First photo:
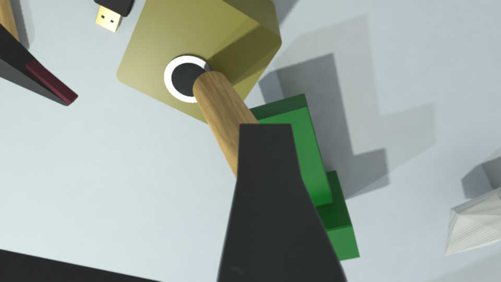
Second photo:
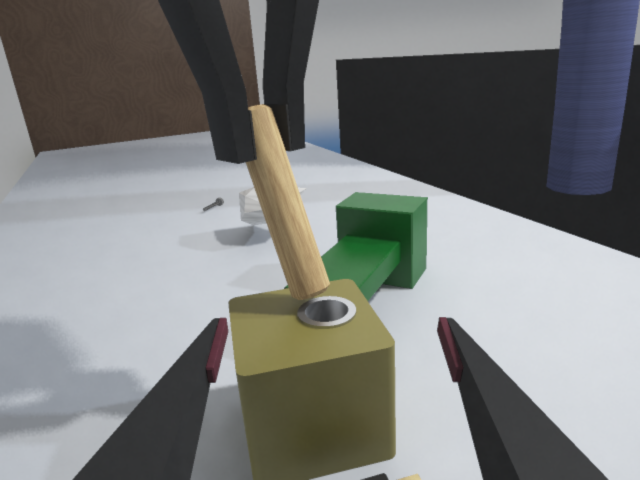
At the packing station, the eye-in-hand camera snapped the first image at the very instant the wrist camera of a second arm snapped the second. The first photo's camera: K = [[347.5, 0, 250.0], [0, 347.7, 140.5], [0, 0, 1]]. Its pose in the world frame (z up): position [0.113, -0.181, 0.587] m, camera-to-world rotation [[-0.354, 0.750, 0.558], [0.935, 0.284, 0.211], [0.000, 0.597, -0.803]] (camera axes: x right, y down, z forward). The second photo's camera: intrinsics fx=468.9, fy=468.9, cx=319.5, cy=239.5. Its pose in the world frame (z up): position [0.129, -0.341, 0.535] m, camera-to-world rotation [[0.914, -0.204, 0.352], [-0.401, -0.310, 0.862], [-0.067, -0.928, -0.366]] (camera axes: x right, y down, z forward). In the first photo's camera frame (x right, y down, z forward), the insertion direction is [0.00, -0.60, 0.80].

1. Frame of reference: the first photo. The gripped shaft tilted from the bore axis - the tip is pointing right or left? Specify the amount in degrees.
Left, 20 deg

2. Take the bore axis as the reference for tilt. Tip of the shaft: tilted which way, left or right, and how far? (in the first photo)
20° to the left

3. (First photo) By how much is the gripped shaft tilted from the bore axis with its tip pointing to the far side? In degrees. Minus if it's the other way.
7

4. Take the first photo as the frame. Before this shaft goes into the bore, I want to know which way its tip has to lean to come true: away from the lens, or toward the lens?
Toward the lens

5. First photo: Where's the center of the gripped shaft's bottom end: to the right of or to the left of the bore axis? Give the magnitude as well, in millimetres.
Right, 9.8 mm

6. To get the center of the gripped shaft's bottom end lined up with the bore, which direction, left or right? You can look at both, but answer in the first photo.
Left
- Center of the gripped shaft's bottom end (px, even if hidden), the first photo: (209, 86)
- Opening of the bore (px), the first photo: (190, 80)
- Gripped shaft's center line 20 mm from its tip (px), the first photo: (222, 106)
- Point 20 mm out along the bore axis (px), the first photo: (183, 101)
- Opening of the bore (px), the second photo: (326, 310)
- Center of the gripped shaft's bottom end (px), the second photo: (312, 293)
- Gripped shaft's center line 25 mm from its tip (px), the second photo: (293, 239)
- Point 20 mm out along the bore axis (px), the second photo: (323, 267)
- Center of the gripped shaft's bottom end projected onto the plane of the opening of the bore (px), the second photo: (312, 302)
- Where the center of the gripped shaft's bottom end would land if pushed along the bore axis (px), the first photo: (210, 82)
